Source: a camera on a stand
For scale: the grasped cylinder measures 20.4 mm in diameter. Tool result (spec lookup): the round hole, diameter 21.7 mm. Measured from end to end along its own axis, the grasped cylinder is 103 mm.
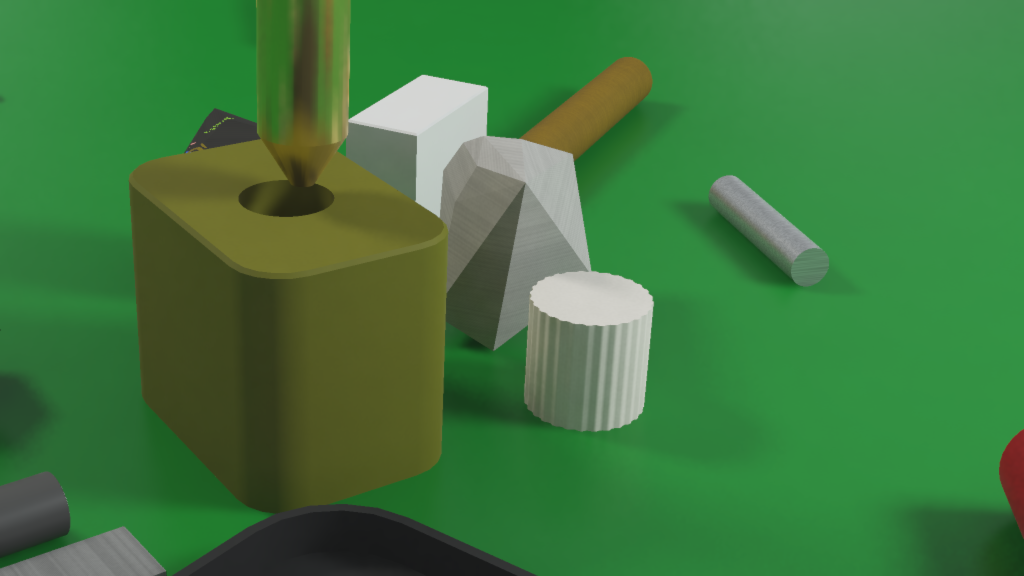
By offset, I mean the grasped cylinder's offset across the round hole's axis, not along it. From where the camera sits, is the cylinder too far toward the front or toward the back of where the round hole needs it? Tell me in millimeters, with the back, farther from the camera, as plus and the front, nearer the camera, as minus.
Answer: +2.1 mm
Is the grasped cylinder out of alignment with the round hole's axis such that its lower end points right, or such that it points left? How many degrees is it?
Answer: 1 degree left
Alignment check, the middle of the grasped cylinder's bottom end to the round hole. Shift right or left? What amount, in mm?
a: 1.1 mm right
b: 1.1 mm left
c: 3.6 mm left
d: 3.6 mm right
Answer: c
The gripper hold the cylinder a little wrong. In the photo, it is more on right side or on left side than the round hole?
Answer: Right side
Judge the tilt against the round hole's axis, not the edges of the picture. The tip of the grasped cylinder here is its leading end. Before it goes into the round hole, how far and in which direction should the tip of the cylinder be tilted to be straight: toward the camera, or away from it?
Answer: 2° away from the camera
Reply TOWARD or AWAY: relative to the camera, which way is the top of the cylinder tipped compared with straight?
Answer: AWAY
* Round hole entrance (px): (286, 197)
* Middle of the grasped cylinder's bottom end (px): (302, 182)
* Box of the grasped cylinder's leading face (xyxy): [290, 178, 314, 187]
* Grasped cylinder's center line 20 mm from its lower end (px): (302, 98)
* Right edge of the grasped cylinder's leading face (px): (314, 183)
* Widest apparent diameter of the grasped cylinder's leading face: 24 px
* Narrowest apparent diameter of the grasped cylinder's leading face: 8 px
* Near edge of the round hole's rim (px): (286, 216)
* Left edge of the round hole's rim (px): (238, 198)
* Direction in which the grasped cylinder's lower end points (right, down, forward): [-0.06, 0.91, 0.40]
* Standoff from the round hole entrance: 2.8 mm
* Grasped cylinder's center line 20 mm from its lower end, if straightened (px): (301, 99)
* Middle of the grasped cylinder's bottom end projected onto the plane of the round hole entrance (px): (302, 194)
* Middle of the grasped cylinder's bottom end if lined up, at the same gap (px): (286, 186)
